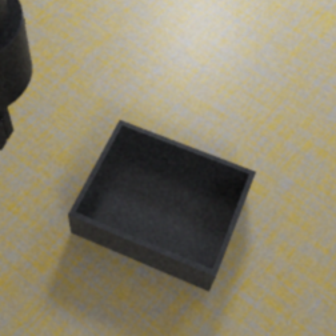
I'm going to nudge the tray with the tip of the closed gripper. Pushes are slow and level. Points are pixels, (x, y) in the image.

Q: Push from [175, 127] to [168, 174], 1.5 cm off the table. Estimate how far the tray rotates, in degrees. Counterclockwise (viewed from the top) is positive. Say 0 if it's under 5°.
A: 0
